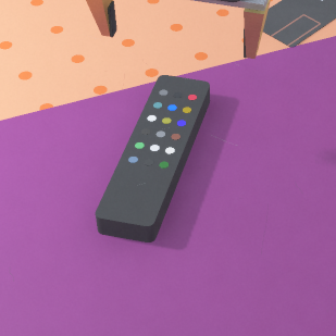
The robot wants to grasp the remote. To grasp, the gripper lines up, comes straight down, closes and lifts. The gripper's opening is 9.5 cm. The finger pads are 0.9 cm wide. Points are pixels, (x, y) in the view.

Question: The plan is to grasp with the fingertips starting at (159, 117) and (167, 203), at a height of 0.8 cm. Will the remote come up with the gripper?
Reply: No.
